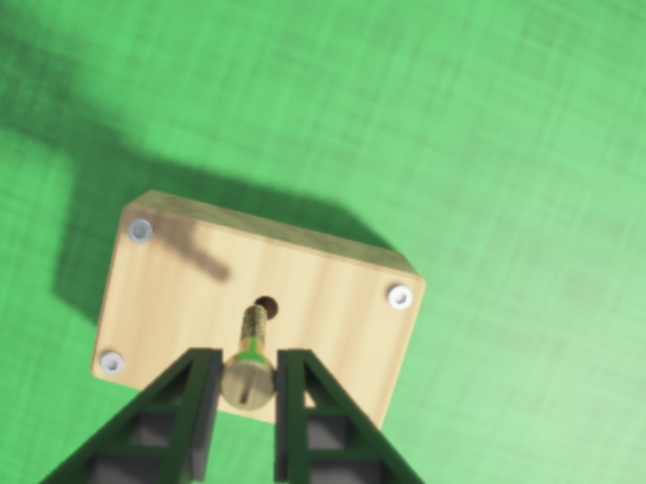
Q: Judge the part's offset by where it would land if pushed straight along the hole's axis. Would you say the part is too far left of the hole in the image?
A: Yes
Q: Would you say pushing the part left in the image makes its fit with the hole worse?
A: Yes
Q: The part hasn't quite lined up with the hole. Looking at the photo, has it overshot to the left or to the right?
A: It has overshot to the left.
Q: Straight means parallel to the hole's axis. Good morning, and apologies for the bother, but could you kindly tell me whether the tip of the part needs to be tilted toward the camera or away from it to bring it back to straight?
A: Away
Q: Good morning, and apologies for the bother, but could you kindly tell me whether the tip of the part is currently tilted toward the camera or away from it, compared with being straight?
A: Toward
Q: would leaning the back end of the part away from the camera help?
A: no
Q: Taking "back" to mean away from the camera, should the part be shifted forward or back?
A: back
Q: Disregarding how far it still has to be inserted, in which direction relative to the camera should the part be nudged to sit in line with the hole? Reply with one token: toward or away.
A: away
